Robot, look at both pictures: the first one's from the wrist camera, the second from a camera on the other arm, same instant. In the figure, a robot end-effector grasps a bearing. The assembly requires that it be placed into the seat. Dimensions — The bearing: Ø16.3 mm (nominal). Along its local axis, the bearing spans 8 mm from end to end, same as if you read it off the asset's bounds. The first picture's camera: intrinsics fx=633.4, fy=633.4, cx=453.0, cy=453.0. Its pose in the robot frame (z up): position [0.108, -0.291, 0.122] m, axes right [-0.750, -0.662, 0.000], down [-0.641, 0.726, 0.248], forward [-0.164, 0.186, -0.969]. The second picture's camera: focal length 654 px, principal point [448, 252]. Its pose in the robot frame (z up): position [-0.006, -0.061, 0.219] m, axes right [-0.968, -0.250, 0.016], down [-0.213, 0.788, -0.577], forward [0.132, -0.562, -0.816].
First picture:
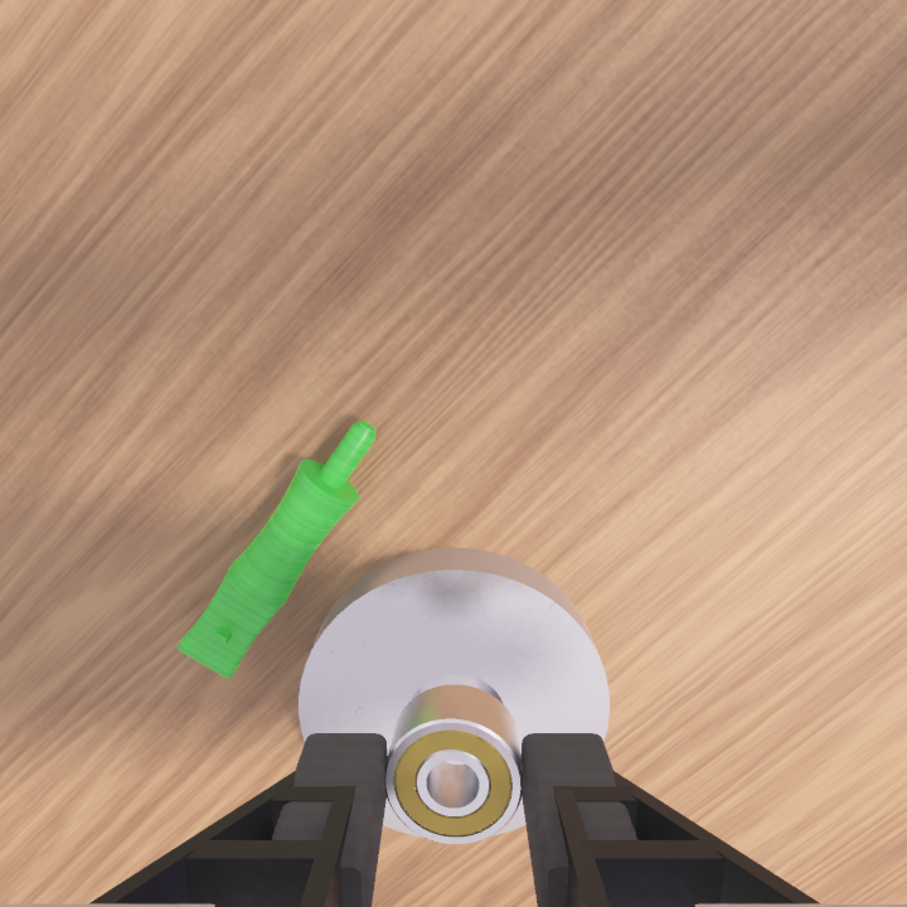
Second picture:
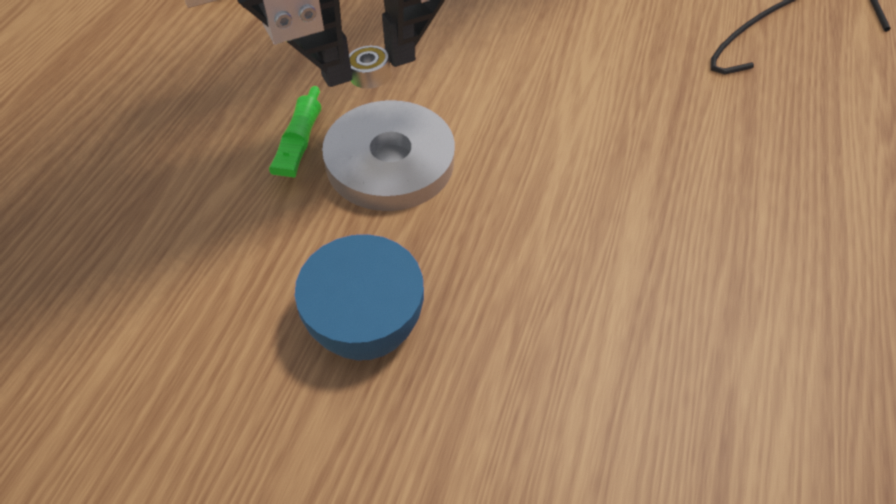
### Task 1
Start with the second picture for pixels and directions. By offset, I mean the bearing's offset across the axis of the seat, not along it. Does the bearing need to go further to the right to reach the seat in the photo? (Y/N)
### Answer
Y
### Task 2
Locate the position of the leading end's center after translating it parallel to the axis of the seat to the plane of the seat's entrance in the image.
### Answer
[375, 123]
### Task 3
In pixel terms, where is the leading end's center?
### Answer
[370, 75]
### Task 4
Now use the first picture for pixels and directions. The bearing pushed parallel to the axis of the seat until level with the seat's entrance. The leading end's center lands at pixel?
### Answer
[455, 639]
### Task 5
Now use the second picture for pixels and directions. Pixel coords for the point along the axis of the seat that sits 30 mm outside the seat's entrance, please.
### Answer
[386, 88]
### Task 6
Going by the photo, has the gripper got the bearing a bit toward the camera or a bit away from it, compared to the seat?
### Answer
A bit away from the camera, 14.2 mm.
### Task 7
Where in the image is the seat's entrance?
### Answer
[390, 146]
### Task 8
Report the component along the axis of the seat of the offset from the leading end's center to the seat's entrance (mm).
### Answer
25.0 mm
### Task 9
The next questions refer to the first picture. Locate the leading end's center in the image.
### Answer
[456, 743]
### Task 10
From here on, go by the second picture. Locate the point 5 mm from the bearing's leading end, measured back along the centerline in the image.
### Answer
[368, 64]
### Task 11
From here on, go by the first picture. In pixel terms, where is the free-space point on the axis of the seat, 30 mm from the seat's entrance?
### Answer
[457, 873]
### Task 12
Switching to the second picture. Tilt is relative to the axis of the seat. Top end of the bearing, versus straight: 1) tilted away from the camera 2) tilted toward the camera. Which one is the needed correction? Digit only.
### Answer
2
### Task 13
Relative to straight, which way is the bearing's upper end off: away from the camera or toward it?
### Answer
Its upper end is off away from the camera.
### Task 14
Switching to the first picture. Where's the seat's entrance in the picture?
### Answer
[456, 717]
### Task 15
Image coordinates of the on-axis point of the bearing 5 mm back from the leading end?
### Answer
[454, 768]
